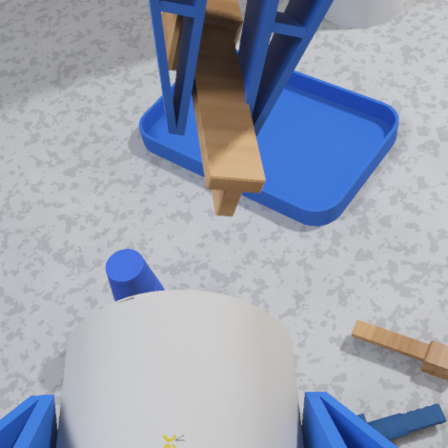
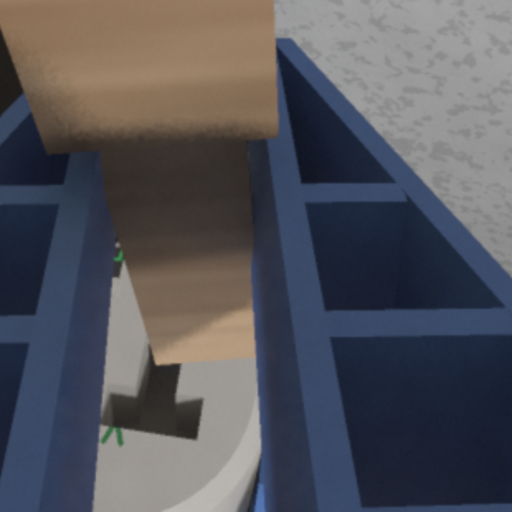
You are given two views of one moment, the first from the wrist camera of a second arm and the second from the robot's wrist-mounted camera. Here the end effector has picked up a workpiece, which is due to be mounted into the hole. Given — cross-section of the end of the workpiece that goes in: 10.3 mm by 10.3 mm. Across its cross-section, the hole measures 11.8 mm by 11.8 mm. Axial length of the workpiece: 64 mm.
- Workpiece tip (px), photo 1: (231, 198)
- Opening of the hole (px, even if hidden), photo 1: (203, 342)
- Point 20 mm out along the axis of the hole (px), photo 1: (201, 243)
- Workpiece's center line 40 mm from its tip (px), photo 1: (206, 61)
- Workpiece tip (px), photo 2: (208, 308)
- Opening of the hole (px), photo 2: (157, 381)
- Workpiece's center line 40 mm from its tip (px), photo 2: (170, 91)
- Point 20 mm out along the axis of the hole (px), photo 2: (155, 321)
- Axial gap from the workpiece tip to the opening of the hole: 29.5 mm
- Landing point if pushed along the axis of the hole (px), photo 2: (202, 400)
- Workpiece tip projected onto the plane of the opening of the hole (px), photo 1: (239, 337)
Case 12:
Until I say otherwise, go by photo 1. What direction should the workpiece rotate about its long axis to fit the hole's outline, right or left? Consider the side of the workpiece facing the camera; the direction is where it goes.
Left
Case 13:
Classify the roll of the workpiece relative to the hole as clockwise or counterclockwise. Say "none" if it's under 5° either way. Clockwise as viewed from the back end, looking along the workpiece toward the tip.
Counterclockwise
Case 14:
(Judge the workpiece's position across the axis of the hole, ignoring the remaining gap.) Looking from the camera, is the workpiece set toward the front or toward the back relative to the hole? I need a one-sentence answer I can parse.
It is set toward the front.
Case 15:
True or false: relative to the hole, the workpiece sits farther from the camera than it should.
False
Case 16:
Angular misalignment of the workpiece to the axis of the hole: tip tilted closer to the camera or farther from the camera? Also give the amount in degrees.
Farther, 1°
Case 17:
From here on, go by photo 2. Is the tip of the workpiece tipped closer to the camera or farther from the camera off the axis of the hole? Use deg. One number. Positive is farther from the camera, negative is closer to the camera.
-1
